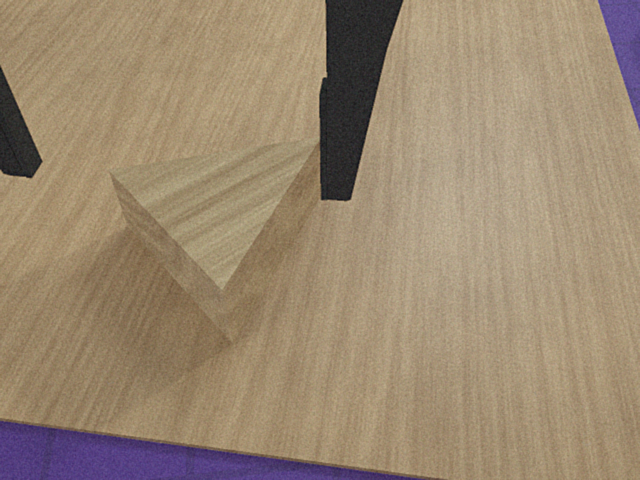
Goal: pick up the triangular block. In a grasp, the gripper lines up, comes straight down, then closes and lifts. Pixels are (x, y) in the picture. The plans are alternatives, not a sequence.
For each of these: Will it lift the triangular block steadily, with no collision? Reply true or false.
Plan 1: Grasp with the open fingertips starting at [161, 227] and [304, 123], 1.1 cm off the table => false
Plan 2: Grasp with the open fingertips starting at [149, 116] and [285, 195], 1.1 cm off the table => false
